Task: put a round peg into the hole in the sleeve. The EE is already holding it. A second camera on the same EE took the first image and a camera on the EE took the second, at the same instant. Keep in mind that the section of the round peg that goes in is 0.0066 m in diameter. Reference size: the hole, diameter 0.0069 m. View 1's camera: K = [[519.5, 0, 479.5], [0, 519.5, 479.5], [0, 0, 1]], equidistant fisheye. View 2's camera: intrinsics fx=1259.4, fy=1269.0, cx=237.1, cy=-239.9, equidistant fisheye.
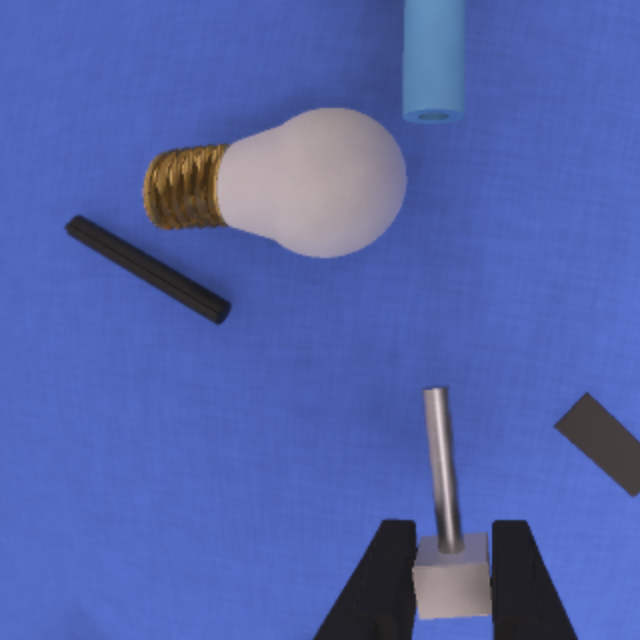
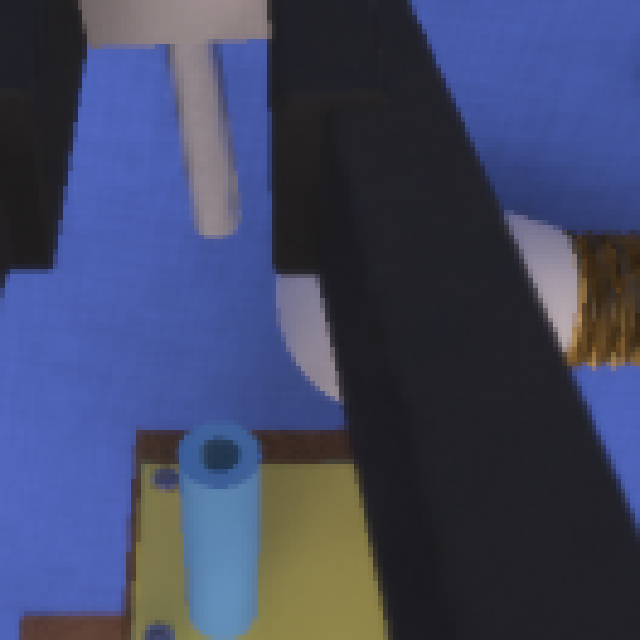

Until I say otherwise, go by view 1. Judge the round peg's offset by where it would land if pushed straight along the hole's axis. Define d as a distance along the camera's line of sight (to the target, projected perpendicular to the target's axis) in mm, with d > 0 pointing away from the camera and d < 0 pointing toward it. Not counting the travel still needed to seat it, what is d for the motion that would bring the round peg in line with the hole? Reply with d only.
3.7
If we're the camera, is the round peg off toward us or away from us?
toward us
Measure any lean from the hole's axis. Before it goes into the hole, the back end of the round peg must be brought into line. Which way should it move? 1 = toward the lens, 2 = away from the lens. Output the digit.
2
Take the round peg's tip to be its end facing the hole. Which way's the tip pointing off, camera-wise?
Away from the camera.
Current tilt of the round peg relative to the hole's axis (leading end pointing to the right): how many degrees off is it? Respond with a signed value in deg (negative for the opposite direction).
-4
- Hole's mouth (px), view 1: [433, 116]
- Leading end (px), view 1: [435, 387]
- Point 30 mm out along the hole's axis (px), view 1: [434, 244]
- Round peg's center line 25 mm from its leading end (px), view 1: [445, 490]
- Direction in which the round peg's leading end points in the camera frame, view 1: [-0.08, -0.94, -0.32]
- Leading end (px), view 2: [215, 217]
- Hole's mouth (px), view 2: [219, 454]
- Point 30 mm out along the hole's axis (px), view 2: [217, 346]
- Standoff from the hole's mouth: 62.2 mm
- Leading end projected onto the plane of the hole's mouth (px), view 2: [220, 473]
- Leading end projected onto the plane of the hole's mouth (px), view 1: [431, 112]
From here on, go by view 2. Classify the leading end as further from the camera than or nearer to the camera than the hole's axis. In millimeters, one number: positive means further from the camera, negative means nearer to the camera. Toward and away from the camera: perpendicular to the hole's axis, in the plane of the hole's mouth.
-3.8
